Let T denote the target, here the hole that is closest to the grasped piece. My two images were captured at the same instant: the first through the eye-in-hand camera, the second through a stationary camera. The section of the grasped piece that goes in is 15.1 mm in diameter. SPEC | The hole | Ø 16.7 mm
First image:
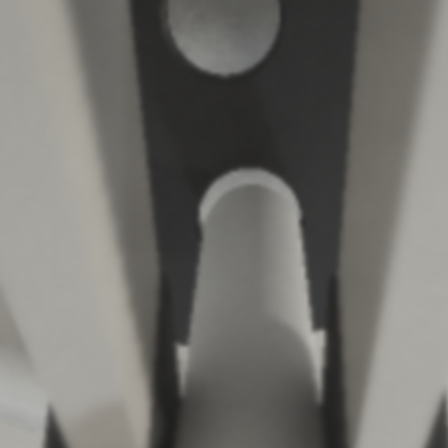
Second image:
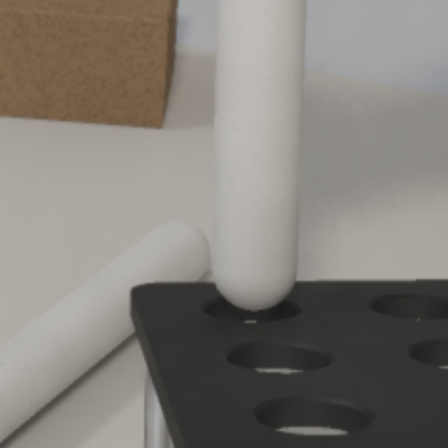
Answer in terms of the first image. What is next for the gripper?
It's lined up and straight, so guide it straight in.
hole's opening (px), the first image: [249, 223]
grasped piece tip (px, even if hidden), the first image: [252, 220]
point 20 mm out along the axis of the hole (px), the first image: [249, 266]
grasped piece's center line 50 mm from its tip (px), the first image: [251, 351]
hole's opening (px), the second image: [250, 308]
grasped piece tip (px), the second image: [253, 307]
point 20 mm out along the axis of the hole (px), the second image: [253, 197]
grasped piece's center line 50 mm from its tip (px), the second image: [261, 24]
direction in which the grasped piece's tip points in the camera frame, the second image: [-0.01, 0.97, 0.24]
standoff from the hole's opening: 0.2 mm
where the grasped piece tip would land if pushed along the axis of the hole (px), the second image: [253, 308]
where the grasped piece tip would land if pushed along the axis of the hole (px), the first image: [252, 220]
